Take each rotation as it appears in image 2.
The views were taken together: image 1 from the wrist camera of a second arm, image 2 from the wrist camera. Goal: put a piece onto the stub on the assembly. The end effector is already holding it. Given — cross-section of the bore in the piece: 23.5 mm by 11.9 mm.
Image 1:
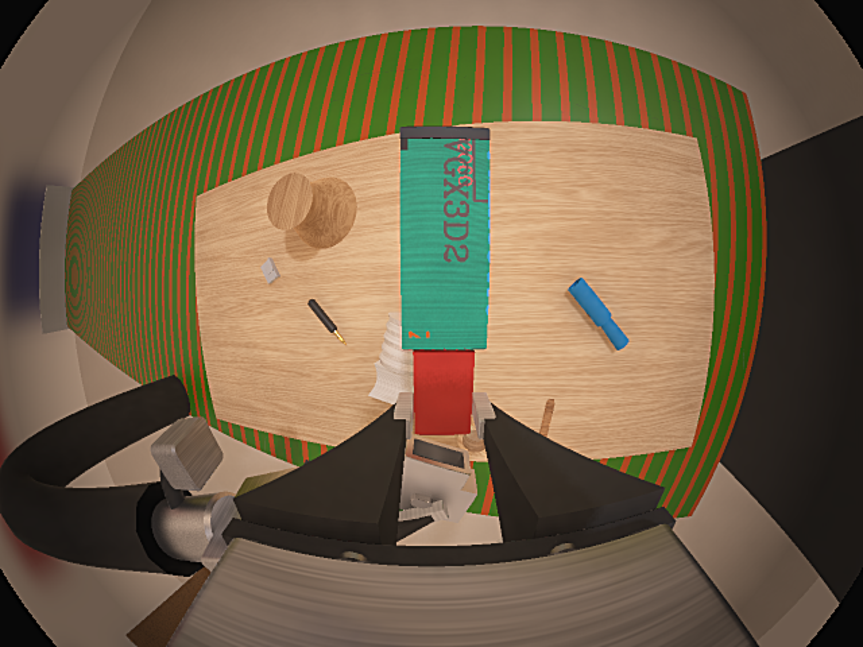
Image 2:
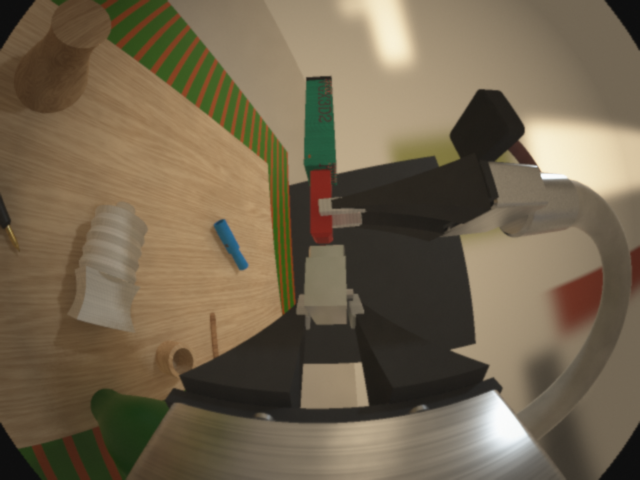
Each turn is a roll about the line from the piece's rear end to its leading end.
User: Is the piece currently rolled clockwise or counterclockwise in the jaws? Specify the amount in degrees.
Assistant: Counterclockwise, 6°
